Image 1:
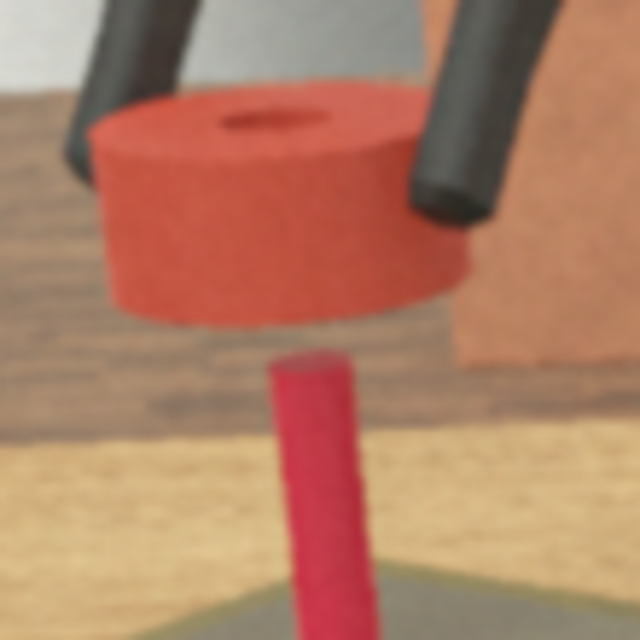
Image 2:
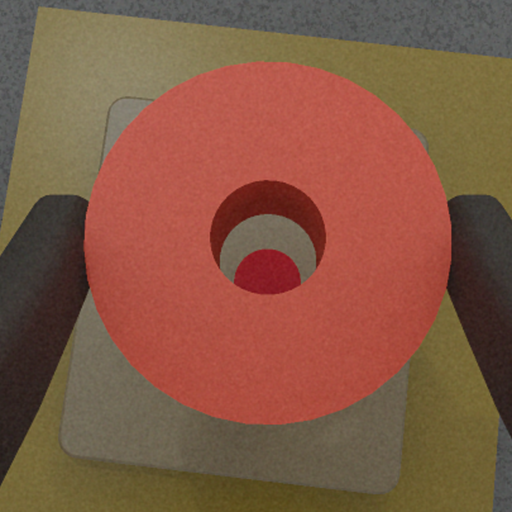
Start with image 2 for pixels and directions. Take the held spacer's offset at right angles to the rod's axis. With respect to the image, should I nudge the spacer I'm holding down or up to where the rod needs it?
down
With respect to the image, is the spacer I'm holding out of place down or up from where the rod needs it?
up
